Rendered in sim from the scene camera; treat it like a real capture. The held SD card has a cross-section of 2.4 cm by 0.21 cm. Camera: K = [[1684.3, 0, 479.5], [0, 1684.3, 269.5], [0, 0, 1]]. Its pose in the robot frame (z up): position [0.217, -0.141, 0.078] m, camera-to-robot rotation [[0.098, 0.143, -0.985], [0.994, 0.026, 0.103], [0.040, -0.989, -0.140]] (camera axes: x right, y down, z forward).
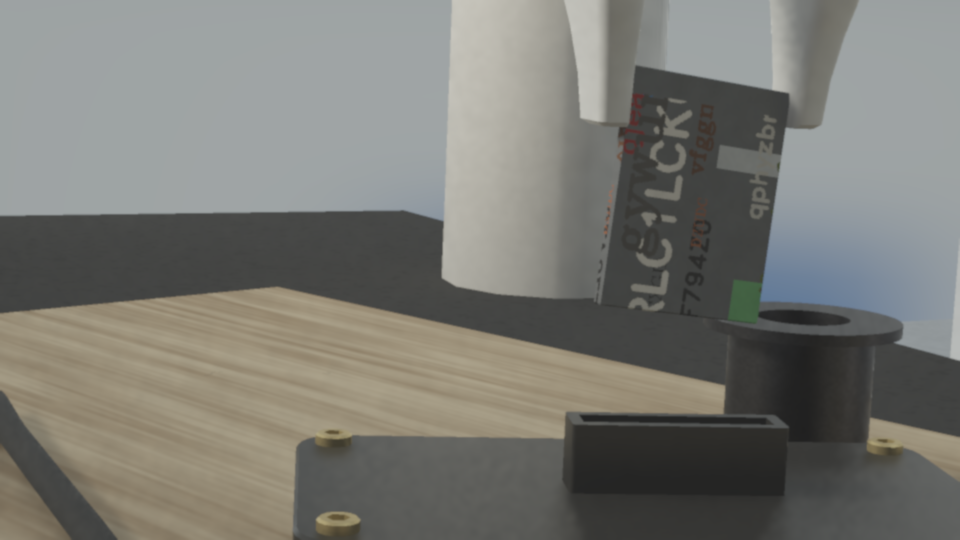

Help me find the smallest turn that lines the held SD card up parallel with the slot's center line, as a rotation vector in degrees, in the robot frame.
[6, 5, 0]
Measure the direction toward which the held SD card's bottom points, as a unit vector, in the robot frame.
[0.09, -0.11, -0.99]
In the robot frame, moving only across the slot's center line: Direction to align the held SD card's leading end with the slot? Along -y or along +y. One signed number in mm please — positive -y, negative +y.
-0.7
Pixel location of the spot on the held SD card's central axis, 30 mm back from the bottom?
(708, 94)
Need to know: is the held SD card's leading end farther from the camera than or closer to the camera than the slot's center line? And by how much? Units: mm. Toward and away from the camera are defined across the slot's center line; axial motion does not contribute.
Farther, 0.5 mm
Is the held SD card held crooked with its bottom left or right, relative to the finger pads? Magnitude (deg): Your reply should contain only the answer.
Left, 7.8°
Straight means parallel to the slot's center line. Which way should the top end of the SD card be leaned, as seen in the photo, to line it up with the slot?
Left
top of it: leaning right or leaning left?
right
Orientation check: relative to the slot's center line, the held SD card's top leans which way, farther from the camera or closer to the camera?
Farther
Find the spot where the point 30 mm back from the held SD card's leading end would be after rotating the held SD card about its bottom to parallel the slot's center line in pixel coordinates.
(689, 91)
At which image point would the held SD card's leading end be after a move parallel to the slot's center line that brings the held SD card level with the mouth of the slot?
(670, 418)
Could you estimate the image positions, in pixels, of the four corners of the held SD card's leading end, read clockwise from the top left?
(593, 303), (749, 322), (756, 324), (600, 305)
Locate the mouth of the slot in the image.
(676, 419)
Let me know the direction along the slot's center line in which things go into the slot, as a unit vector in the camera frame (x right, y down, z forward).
[-0.04, 0.99, 0.14]
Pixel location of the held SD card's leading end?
(676, 314)
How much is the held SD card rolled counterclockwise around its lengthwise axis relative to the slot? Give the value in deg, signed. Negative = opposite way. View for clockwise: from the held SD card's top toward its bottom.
15.1
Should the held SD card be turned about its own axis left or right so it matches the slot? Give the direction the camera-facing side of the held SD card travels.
Left
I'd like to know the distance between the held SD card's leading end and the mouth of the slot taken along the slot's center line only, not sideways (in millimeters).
14.5 mm
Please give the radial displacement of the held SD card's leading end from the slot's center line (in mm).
0.9 mm
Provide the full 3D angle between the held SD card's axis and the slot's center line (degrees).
8.2°
